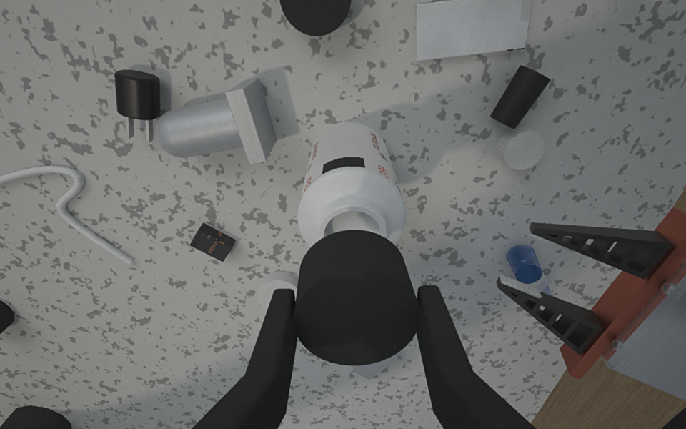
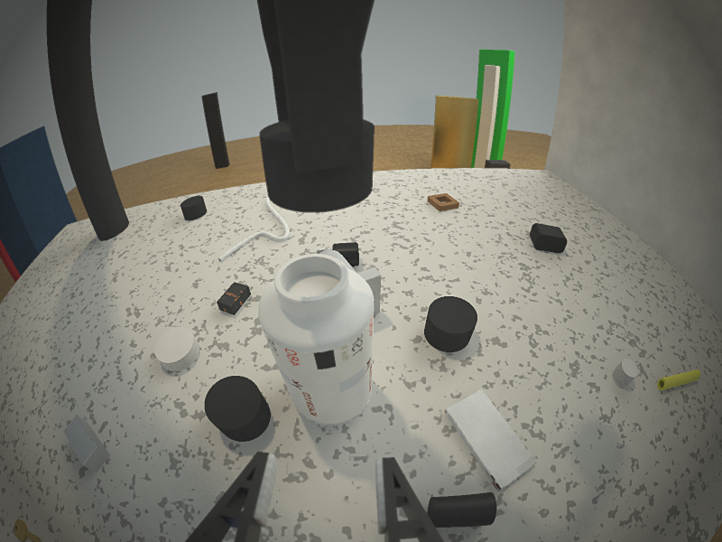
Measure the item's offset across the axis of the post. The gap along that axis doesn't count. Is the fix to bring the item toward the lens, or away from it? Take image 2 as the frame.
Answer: Toward the lens, 1.8 mm.
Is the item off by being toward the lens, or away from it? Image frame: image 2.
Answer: Away from the lens, 1.8 mm.
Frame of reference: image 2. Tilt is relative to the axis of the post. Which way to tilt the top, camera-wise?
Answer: Away from the camera.
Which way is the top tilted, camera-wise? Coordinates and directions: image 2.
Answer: Toward the camera.
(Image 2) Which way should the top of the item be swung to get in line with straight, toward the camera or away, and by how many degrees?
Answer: Away from the camera, 2°
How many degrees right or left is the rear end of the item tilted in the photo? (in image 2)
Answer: 2° right.
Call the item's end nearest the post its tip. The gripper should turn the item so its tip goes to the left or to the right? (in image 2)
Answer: So the tip goes to the right.
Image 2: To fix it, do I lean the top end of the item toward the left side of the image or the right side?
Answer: Left side
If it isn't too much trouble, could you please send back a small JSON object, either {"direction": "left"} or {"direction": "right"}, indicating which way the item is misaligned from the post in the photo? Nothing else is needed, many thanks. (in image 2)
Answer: {"direction": "right"}
